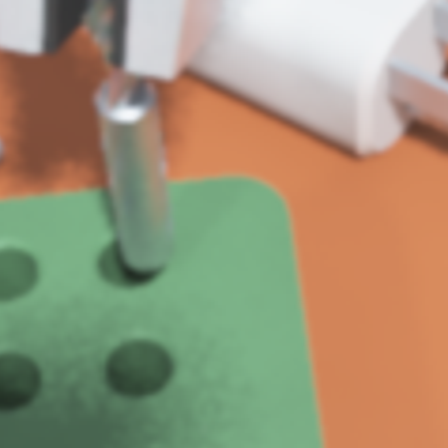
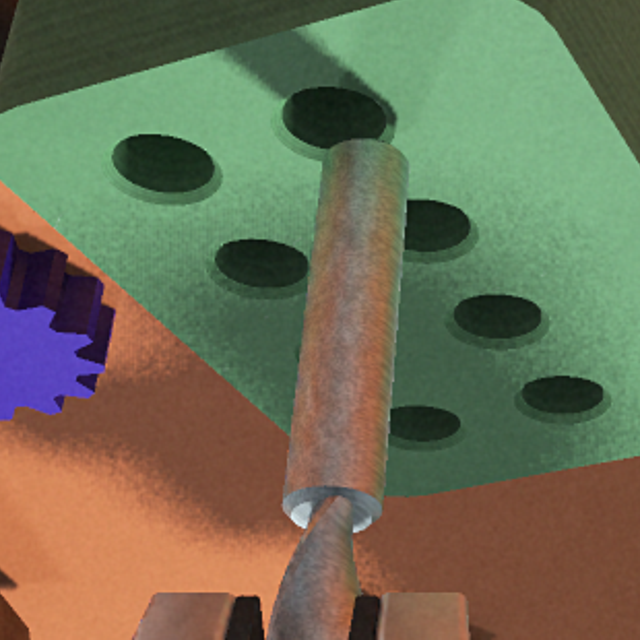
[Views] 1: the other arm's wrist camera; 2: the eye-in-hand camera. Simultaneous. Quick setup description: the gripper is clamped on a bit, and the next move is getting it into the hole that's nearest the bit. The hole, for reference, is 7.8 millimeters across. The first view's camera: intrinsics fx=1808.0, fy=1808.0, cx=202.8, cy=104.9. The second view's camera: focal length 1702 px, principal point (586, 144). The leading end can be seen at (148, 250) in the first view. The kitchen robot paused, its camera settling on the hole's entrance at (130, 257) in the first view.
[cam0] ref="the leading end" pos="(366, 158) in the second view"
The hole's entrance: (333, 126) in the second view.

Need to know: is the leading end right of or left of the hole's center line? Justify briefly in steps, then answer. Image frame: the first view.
Leading end at (148, 250), hole at (130, 257)
Gap along the axis ≈ 2.7 mm
Pushed straight in, it lands at (150, 264)
Its miss has a component of 19.1 px right
Scale that way ≈ 8.51 px/mm
Offset = 19.1 / 8.51 = 2.2 mm
Answer: Right
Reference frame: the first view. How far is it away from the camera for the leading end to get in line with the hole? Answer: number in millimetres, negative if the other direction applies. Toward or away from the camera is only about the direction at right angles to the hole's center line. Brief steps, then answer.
The first view: leading end at (148, 250), hole at (130, 257)
The second view: leading end at (366, 158), hole at (333, 126)
Let g be the gap along the axis, d the offset away from the first view's camera, and s the offset to the right in the first view
s ≈ 2.2 mm
In the first view it looks 0.4 mm out along the axis: 0.59 g + 0.81 d - 0.01 s = 0.4
In the second view it looks 2.1 mm out along the axis: 0.79 g - 0.5 d - 0.36 s = 2.1
Solving: g = 2.7 mm, d = -1.5 mm
Answer: 1.5
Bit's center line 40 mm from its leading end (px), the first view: (114, 16)
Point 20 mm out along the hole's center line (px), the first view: (113, 151)
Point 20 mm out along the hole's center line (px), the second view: (306, 360)
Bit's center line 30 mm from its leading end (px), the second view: (329, 540)
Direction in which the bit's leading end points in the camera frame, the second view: [0.00, -0.79, 0.61]
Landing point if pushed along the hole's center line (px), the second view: (369, 129)
